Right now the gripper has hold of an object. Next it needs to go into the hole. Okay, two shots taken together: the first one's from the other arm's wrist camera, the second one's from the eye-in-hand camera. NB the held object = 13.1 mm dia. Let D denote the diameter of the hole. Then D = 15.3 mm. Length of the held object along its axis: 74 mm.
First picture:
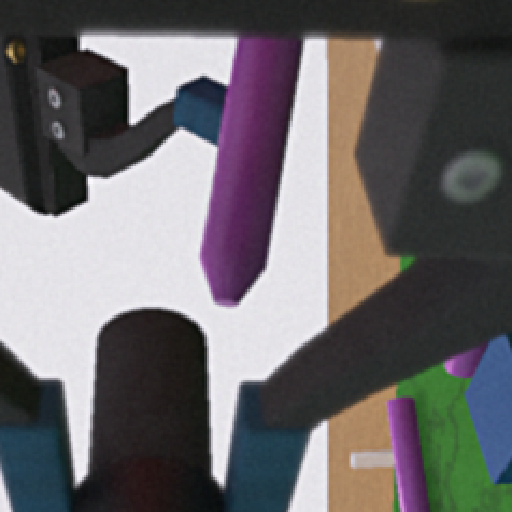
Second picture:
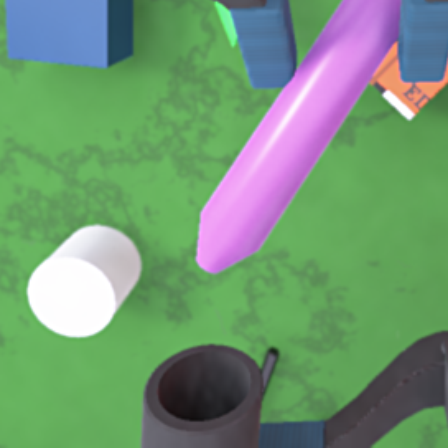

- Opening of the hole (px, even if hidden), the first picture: (151, 344)
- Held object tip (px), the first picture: (225, 303)
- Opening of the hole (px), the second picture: (205, 383)
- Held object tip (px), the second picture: (208, 264)
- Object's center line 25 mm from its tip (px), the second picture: (281, 153)
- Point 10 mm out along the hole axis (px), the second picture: (208, 330)
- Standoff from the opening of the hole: 13.1 mm
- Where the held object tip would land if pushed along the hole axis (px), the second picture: (204, 326)
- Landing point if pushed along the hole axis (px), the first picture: (228, 358)

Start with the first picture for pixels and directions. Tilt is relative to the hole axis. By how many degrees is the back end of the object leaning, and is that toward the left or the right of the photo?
11°, toward the right.

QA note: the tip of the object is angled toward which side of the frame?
Left

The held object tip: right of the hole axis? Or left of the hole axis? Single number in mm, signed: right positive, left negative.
13.5

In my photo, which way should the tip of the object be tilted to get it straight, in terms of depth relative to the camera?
Toward the camera

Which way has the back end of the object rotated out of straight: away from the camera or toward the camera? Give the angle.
Toward the camera, 28°

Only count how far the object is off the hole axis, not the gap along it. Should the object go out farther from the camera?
No

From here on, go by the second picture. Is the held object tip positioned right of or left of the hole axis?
Left

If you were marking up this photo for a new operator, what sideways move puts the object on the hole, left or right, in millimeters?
Right, 0.8 mm

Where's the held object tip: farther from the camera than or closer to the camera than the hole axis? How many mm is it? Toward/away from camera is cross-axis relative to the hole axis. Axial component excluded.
14.3 mm farther

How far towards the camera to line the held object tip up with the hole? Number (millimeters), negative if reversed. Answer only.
14.3
